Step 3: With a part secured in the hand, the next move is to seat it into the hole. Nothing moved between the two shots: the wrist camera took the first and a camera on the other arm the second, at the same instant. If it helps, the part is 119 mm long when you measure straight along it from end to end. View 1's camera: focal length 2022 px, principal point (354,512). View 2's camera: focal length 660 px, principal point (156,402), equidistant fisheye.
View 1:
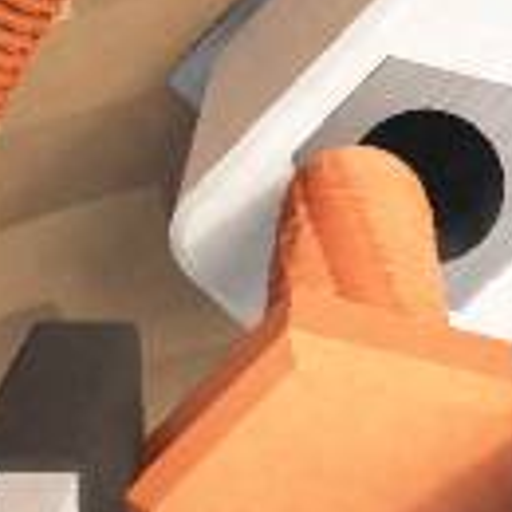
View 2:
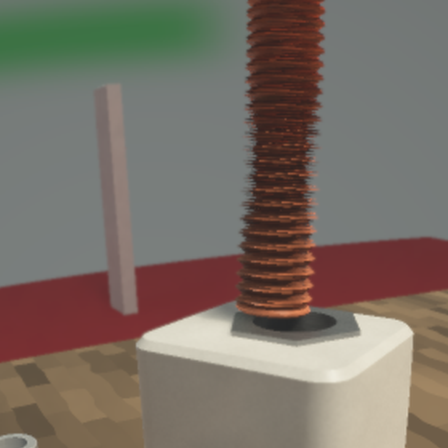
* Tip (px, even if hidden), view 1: (355,218)
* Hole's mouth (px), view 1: (424,188)
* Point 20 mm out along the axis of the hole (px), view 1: (429,236)
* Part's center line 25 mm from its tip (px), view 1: (355,263)
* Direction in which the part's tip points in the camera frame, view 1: [0.00, -0.35, 0.94]
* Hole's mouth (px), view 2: (294,320)
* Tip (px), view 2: (272,309)
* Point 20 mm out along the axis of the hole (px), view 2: (293,240)
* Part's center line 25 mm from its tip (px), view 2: (278,213)
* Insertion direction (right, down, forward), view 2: [0.07, 0.93, 0.36]
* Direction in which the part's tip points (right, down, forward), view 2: [-0.02, 0.93, 0.36]
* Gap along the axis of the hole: 1.0 mm
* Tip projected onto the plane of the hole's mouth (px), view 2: (272,313)
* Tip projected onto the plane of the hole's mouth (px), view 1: (355,216)
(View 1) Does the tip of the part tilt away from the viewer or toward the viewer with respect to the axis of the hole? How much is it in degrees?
5 degrees away
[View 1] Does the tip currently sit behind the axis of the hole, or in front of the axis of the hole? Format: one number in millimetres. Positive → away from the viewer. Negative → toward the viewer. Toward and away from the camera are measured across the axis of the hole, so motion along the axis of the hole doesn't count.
3.0
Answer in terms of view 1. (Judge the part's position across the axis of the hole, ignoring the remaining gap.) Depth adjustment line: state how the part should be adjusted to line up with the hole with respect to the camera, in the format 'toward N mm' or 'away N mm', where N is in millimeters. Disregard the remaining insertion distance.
toward 3.0 mm
